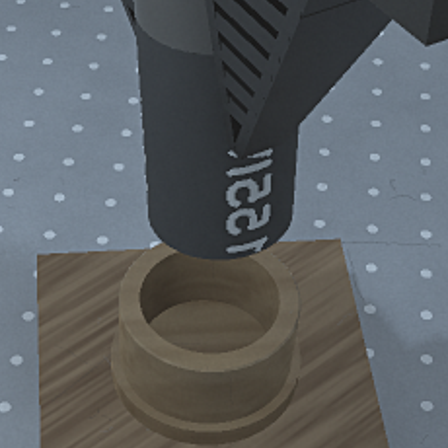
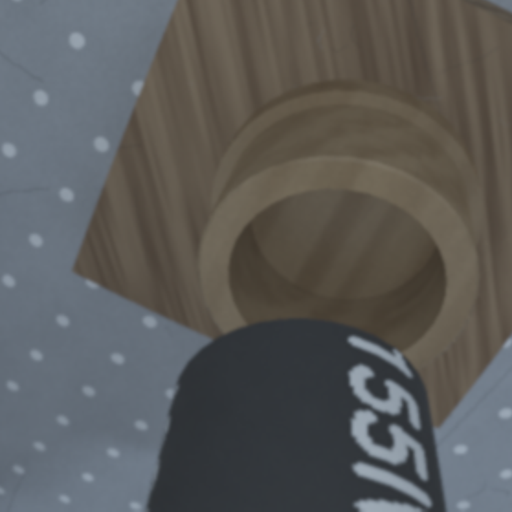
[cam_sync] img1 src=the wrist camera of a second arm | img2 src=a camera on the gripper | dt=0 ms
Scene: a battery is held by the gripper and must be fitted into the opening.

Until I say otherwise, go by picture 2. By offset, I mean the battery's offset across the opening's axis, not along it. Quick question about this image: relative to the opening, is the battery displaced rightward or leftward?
It's displaced leftward.
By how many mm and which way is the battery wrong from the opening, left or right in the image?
1.6 mm left
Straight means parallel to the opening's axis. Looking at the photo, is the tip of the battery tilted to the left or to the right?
To the left.
